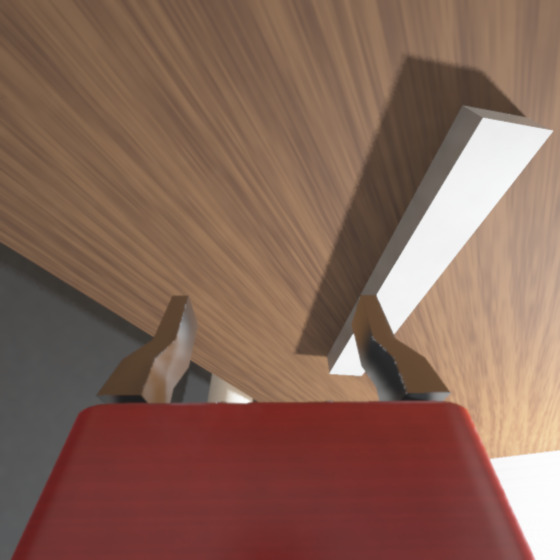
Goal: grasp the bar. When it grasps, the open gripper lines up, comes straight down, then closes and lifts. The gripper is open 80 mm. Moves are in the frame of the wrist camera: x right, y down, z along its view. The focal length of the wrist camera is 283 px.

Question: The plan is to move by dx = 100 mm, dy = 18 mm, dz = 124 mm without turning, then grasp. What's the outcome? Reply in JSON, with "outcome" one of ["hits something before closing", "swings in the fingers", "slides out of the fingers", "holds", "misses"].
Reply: {"outcome": "holds"}

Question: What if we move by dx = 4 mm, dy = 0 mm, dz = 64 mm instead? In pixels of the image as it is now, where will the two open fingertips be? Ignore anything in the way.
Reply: (226, 301) and (337, 301)

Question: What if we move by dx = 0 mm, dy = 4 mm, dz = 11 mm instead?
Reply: (199, 316) and (350, 316)

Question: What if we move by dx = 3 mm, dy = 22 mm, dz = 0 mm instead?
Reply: (199, 354) and (361, 354)

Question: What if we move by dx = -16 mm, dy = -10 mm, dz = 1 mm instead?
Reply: (162, 291) and (323, 290)

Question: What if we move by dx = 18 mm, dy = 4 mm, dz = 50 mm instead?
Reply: (243, 309) and (363, 309)

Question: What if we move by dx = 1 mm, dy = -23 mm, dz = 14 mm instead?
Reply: (203, 266) and (351, 266)
